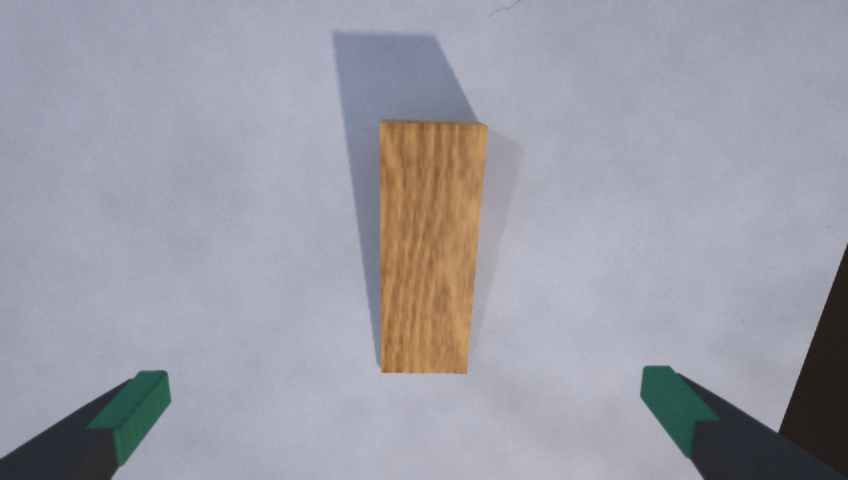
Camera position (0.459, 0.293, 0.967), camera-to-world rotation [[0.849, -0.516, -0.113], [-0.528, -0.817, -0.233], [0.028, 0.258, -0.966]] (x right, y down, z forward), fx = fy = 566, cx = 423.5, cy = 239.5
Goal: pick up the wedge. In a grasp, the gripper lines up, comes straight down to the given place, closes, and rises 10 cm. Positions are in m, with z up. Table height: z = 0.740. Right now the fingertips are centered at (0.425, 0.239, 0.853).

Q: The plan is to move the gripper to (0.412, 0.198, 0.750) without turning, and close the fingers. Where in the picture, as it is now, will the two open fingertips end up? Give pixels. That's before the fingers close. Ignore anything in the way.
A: (306, 350) and (556, 348)

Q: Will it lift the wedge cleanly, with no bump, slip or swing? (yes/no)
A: no

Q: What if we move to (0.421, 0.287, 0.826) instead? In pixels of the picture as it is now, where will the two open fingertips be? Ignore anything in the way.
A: (76, 192) and (498, 192)

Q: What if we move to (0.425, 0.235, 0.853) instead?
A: (180, 398) and (647, 393)
